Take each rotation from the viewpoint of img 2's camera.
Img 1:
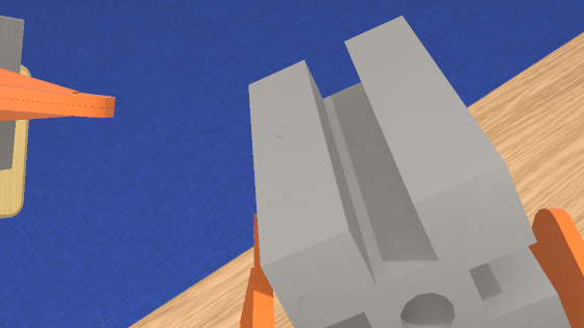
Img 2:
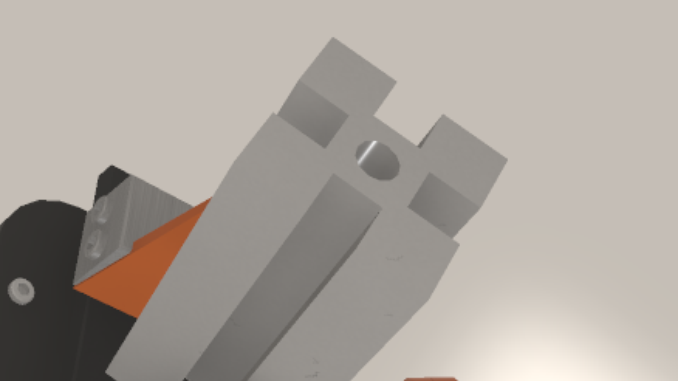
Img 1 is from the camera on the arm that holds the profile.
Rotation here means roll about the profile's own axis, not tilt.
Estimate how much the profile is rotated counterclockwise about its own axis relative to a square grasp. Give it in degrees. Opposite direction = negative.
-24
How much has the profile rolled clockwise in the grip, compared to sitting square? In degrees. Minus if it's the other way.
24
